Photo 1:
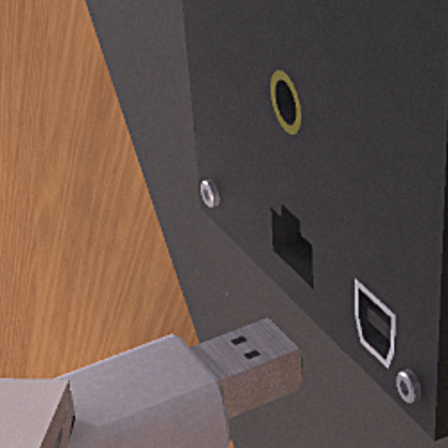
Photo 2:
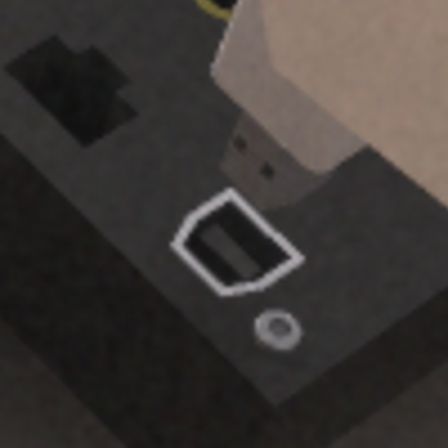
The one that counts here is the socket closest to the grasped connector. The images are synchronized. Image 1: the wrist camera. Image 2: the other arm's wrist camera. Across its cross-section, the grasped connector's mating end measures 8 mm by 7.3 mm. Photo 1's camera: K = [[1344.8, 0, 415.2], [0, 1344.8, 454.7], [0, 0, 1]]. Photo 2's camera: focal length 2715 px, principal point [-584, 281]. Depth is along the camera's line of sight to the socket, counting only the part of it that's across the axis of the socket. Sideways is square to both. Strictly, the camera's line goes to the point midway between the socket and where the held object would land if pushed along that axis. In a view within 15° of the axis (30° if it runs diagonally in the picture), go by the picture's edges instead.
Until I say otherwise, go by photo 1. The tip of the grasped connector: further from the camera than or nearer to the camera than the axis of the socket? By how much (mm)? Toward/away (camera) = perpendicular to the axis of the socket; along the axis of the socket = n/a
0.0 mm

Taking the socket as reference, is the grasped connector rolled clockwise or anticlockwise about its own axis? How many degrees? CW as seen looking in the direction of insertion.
0°

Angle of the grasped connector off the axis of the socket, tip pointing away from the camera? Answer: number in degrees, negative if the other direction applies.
-1

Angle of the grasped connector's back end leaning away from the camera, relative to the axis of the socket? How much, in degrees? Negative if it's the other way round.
1
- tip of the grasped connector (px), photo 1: [288, 355]
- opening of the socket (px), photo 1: [374, 326]
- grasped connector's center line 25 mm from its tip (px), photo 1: [106, 427]
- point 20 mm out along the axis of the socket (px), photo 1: [237, 372]
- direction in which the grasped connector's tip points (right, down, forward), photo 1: [0.84, -0.38, 0.40]
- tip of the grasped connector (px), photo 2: [268, 170]
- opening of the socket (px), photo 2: [232, 247]
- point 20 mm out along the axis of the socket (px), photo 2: [289, 125]
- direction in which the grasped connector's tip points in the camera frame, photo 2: [0.04, 0.50, 0.87]
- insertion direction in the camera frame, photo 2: [0.00, 0.53, 0.85]
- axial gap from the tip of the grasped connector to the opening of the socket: 12.9 mm
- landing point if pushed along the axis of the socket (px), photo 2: [232, 247]
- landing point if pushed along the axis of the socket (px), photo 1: [374, 325]
